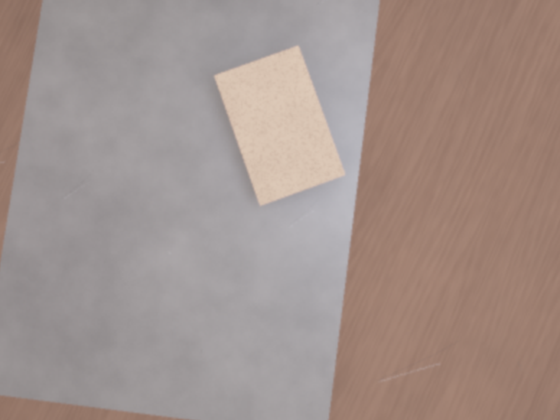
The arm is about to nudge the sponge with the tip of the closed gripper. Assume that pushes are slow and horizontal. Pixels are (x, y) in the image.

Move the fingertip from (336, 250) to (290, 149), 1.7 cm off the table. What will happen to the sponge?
It slides along with almost no turn.
